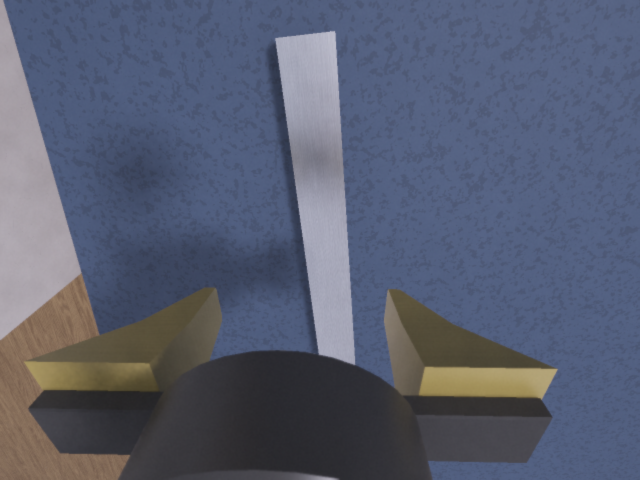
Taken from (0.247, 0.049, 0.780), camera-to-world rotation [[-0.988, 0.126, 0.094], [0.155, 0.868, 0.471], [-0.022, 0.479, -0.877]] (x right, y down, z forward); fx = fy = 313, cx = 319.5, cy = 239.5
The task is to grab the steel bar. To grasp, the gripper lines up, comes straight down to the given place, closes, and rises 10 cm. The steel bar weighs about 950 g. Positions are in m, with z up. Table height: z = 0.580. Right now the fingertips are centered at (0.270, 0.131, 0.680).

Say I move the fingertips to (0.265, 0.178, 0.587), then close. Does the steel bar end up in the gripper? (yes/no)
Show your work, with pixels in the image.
Open fingertips: (283, 269) and (375, 270)
Their height above the table: 0.007 m
Way in: clear.
The fingers overlap it by 0.008 m from their tips.
Width at the pads: 0.031 m
Once gripped, the pads press on it about 5° from head-on.
Weight: about 950 g
Center of mass: (327, 260), 0.009 m horizontally from the middle of where it's gripped
The pads can hold that.
Answer: yes

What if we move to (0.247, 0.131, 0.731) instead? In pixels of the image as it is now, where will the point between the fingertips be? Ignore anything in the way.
(375, 423)

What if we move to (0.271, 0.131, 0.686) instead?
(299, 313)
